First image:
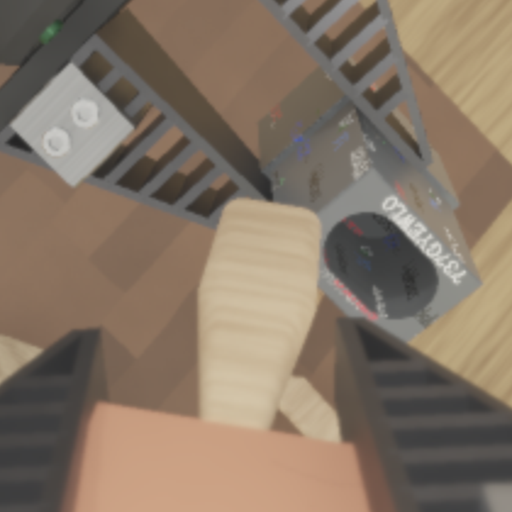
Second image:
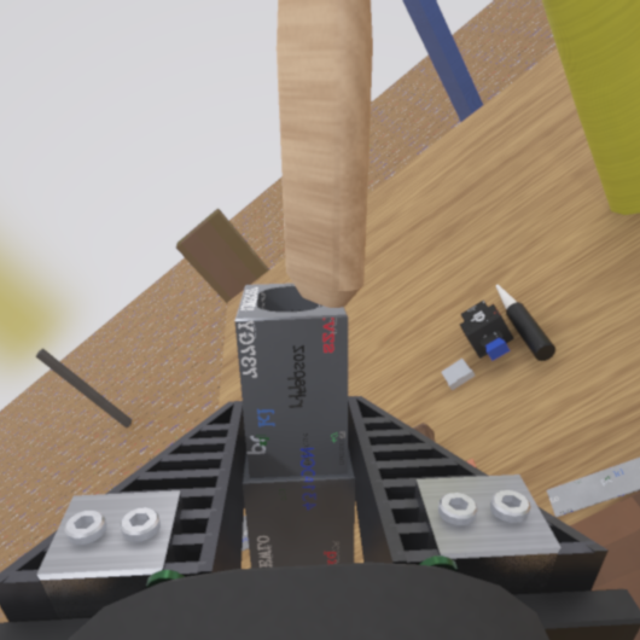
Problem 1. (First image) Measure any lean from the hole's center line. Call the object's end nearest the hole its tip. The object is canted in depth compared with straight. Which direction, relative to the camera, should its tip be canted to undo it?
Toward the camera
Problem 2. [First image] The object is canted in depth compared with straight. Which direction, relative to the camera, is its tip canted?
Away from the camera
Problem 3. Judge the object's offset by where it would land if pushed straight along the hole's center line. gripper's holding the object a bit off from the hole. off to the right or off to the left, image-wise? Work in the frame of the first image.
to the left
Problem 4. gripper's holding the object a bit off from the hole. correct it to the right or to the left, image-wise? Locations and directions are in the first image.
to the right
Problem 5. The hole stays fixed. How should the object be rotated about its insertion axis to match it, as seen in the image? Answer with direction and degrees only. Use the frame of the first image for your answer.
clockwise 38 degrees
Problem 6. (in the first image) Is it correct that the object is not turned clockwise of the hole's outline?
Yes
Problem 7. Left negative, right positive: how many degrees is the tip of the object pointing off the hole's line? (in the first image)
4°
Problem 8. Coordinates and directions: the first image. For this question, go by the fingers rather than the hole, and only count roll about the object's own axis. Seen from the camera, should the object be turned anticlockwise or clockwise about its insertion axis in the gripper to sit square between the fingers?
Anticlockwise
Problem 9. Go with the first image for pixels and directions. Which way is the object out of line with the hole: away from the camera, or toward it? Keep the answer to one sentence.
It is out of line toward the camera.
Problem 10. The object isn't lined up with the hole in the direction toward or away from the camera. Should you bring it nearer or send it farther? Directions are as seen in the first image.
Farther
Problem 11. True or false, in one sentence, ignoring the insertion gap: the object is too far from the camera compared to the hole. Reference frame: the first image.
False, it is not too far from the camera.
